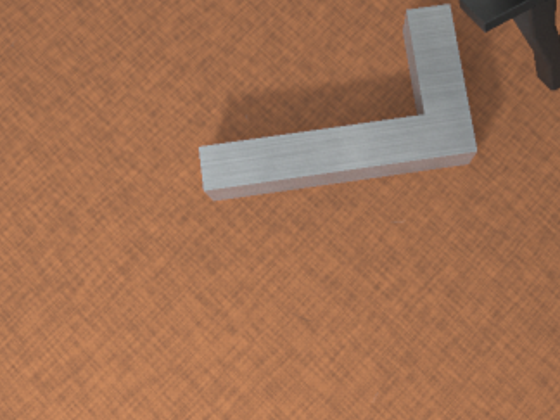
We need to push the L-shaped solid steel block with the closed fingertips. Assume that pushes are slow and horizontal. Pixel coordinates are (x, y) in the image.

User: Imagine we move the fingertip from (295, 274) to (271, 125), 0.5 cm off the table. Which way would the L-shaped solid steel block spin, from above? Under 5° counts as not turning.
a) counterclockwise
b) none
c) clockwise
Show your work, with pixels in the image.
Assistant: In the image, it goes mostly up.
The center of mass is at (367, 129). Projected to the push's height, it's at (366, 134).
The push's line passes left of the center of mass.
Pushing up, left of the center of mass, turns it clockwise.
Answer: c
